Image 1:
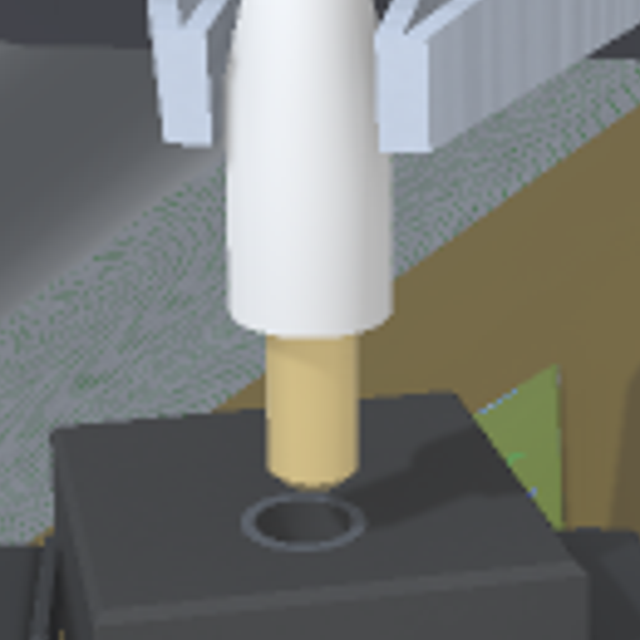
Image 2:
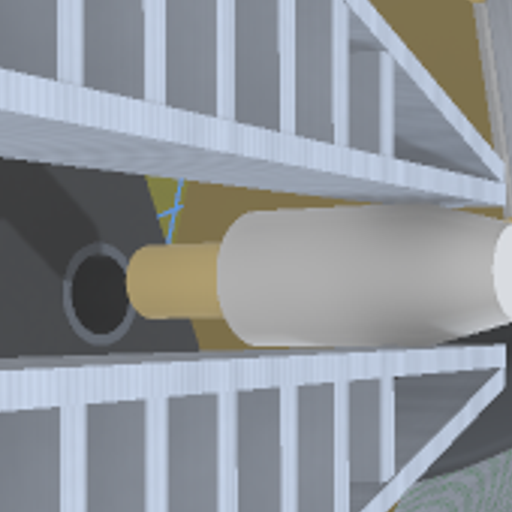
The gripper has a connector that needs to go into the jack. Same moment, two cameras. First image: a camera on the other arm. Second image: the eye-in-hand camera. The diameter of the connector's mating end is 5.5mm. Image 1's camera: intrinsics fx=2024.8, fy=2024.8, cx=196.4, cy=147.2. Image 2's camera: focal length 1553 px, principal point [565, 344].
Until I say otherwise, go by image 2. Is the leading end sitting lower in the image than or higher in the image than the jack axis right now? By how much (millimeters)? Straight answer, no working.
higher, 0.8 mm
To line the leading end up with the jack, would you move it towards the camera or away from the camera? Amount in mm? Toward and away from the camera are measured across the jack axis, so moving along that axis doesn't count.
towards, 0.8 mm
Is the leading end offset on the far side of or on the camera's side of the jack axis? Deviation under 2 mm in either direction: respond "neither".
neither
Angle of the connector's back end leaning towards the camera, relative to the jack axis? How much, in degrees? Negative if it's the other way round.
0
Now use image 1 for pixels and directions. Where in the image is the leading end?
[313, 476]
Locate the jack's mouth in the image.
[303, 522]
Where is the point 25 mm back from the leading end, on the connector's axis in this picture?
[307, 81]
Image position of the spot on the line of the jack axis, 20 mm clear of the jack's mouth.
[298, 216]
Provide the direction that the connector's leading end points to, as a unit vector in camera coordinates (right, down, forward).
[0.03, 0.96, 0.27]
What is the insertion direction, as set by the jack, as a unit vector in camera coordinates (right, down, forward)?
[0.03, 0.96, 0.27]
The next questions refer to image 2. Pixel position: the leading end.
[143, 282]
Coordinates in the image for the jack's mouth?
[100, 294]
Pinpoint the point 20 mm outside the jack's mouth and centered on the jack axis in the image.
[315, 289]
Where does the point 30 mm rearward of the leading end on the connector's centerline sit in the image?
[489, 272]
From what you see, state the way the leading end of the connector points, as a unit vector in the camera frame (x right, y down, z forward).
[-0.89, 0.00, 0.46]
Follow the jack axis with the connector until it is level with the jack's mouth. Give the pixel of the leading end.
[108, 283]
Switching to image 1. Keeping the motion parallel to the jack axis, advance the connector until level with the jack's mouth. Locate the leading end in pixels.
[313, 529]
